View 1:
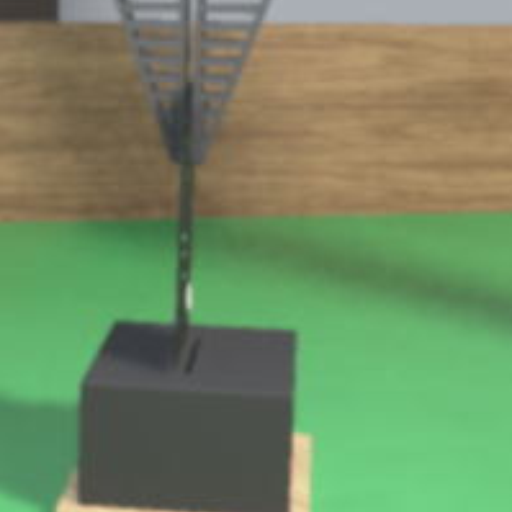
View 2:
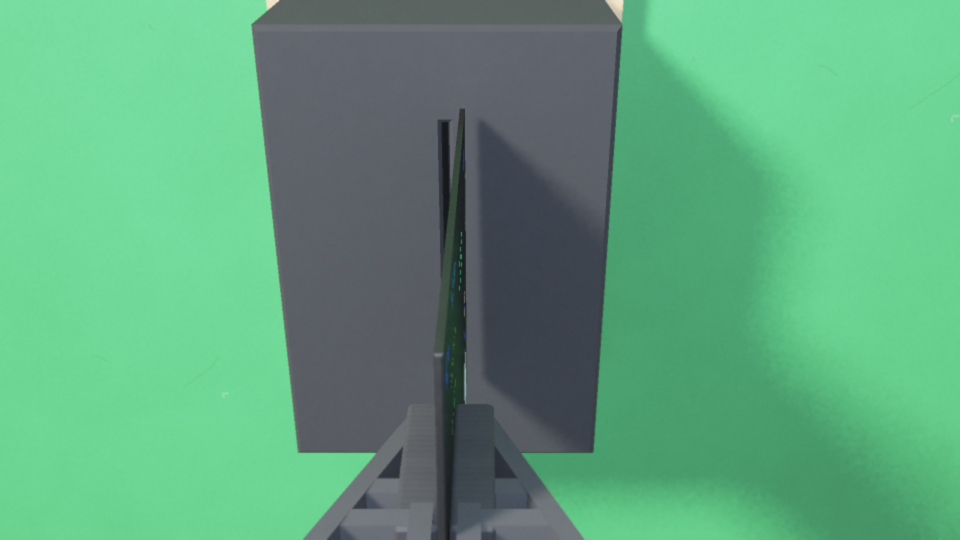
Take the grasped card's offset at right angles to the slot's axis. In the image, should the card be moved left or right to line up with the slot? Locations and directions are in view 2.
Left

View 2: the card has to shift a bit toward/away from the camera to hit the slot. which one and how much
away, 4.0 mm

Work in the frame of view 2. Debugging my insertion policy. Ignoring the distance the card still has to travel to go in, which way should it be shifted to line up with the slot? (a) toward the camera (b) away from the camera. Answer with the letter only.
b

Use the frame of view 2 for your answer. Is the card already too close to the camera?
Yes
